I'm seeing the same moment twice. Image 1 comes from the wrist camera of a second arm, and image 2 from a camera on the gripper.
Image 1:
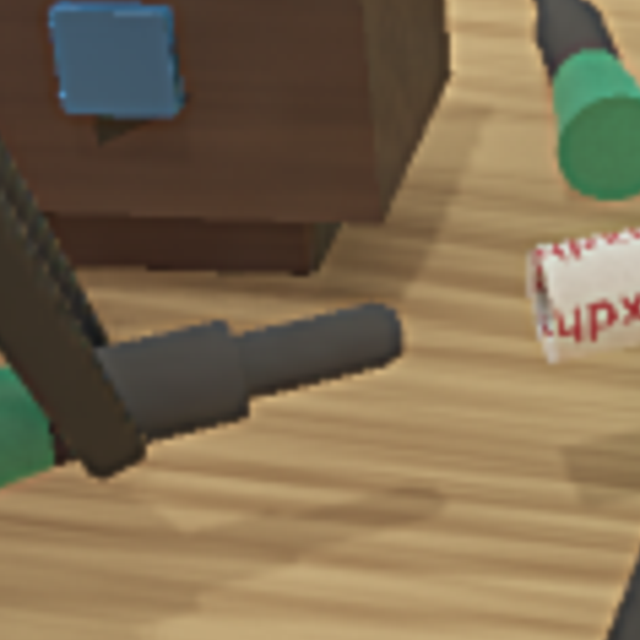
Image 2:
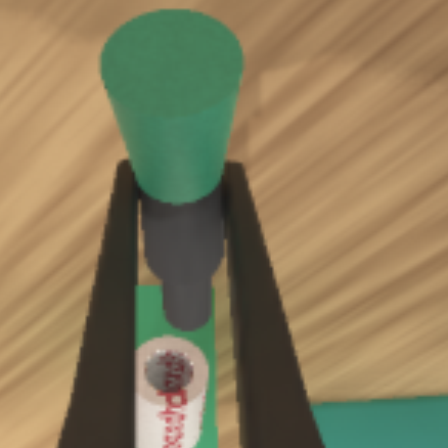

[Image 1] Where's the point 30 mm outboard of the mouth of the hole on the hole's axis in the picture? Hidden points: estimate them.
(173, 376)

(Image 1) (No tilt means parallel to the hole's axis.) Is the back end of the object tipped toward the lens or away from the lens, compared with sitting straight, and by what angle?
Toward the lens, 3.9°

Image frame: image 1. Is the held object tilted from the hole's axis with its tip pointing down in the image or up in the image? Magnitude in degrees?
2.6° up

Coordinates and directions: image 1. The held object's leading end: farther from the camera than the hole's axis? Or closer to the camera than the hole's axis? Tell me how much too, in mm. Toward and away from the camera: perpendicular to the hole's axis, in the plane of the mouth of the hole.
2 mm farther

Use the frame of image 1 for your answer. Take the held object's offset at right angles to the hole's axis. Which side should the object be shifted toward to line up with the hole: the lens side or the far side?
the lens side

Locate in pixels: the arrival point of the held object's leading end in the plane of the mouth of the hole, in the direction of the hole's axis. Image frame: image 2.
(183, 365)

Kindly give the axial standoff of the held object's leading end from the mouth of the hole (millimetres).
12

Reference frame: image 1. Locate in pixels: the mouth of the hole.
(543, 305)

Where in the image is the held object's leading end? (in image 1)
(397, 330)

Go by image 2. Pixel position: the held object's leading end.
(188, 316)

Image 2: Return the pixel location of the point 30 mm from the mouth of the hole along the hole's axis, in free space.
(180, 233)

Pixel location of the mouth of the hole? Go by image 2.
(168, 371)

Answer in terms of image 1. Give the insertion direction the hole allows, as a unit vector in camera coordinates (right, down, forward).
[0.92, -0.16, 0.36]

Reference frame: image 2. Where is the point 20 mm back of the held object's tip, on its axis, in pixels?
(181, 217)

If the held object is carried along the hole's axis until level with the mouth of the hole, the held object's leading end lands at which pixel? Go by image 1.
(538, 303)

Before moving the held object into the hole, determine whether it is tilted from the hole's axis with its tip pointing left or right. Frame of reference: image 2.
Right
